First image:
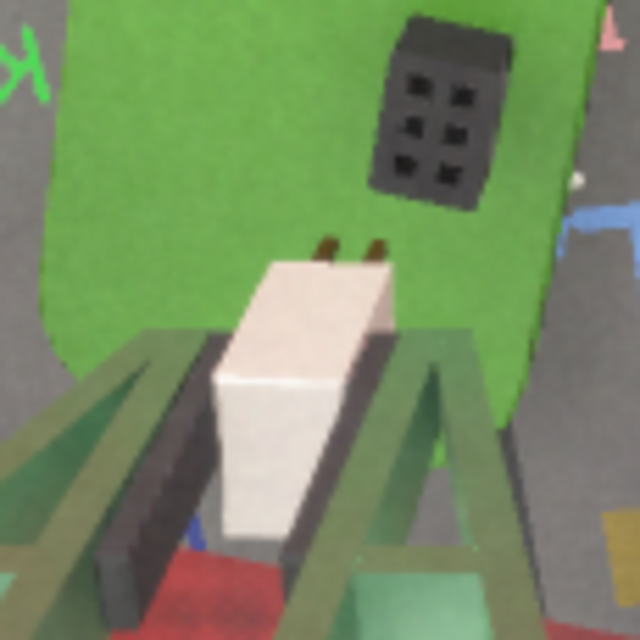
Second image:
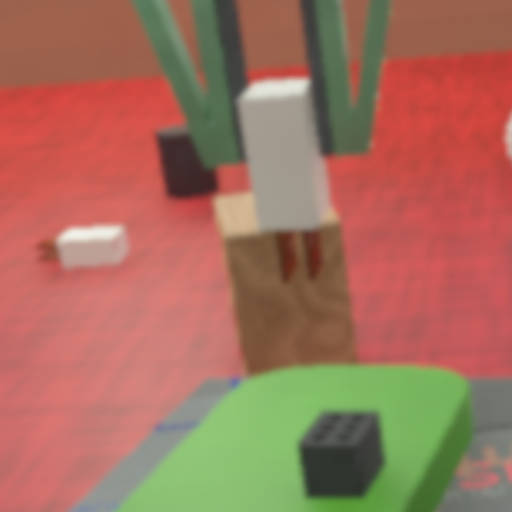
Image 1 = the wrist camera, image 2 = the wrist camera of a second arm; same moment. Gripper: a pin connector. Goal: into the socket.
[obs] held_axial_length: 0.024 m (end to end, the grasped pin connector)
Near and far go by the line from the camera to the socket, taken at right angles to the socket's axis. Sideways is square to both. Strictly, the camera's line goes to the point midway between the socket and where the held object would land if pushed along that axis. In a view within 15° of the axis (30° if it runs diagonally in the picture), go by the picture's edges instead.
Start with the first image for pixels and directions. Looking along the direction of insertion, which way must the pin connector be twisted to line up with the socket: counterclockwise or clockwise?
clockwise

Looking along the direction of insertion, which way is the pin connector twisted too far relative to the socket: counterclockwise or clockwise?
counterclockwise

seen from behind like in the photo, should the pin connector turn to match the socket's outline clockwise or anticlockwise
clockwise

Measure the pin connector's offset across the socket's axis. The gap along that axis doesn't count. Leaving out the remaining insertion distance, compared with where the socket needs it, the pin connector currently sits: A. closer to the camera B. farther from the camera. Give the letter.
B
